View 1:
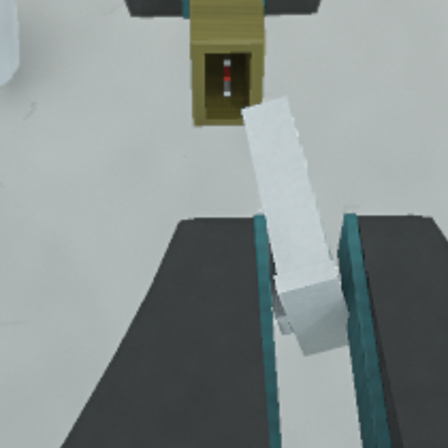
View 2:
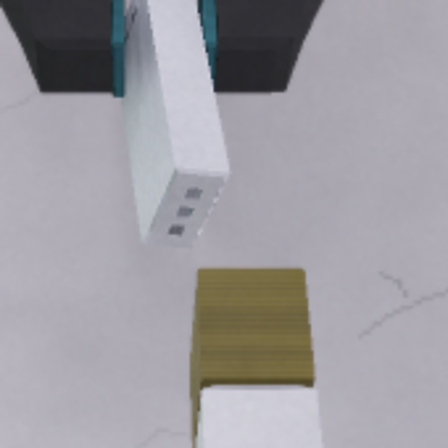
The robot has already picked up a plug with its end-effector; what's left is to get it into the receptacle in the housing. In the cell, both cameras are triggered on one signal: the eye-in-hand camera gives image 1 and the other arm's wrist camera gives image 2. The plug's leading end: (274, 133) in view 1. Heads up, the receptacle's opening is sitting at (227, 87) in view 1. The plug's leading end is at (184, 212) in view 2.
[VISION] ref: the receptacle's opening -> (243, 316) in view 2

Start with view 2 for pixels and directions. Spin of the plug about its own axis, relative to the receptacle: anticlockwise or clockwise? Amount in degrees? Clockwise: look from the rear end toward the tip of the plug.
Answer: 15 degrees anticlockwise
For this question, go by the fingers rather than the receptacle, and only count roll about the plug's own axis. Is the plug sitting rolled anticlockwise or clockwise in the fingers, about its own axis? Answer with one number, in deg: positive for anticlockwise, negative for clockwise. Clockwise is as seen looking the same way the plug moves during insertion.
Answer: 16
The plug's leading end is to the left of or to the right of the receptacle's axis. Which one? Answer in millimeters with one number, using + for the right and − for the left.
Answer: -4.7
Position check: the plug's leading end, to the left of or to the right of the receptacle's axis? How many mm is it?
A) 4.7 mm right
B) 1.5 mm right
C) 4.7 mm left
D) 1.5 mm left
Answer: C
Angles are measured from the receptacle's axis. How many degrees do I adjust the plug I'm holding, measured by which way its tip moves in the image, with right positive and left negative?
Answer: -6°
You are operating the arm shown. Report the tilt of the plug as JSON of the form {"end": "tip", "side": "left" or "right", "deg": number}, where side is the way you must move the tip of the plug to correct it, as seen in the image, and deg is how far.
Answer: {"end": "tip", "side": "left", "deg": 6}
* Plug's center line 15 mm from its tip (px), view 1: (299, 237)
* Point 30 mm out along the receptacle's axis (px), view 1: (235, 297)
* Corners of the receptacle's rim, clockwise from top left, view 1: (204, 53), (251, 52), (249, 118), (205, 119)
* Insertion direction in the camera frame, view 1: [-0.02, -0.78, 0.63]
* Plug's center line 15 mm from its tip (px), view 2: (164, 90)
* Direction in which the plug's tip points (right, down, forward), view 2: [0.11, 0.87, -0.47]
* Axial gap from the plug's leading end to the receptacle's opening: 9.8 mm
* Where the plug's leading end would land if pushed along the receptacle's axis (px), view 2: (187, 300)
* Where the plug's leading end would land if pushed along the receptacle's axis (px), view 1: (269, 72)
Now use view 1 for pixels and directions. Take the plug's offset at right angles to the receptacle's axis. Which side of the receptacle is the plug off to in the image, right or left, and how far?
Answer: Right, 5.1 mm
